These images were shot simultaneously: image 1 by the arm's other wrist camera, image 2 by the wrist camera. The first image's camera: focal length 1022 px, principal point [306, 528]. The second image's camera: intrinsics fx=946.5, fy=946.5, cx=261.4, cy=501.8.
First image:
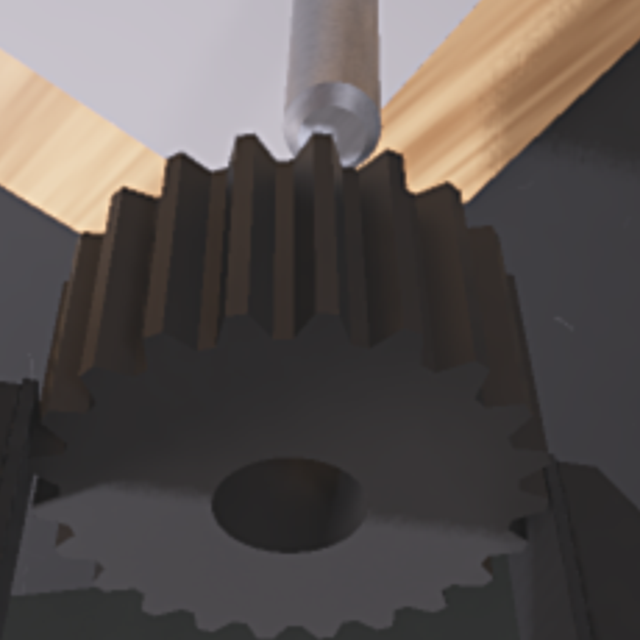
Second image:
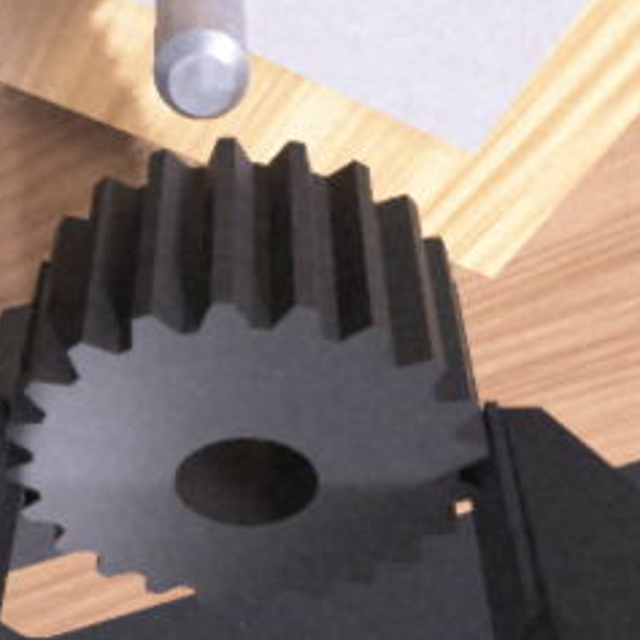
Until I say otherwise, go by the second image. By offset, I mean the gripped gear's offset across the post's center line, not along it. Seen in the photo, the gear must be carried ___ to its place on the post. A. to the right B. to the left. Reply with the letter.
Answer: B
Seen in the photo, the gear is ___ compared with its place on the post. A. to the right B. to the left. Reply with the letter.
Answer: A
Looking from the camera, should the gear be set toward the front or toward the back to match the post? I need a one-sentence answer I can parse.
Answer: It should be set toward the front.
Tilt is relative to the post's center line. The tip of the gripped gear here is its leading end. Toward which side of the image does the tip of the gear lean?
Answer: Right
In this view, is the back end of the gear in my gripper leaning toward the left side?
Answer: Yes
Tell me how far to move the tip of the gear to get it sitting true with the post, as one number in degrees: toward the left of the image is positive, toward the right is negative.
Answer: 2°
